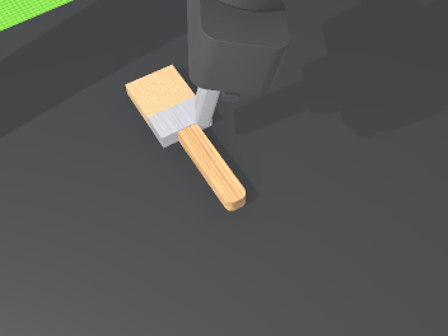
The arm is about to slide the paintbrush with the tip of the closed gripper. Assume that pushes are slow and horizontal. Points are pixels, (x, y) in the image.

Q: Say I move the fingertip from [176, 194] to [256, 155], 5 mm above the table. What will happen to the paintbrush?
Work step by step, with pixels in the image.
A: In the image, it goes mostly right.
The center of mass is at [183, 126].
The push's line passes below the center of mass.
Pushing right, below the center of mass, turns it counterclockwise.
Answer: It slides, and turns counterclockwise by about 35° (seen from above).
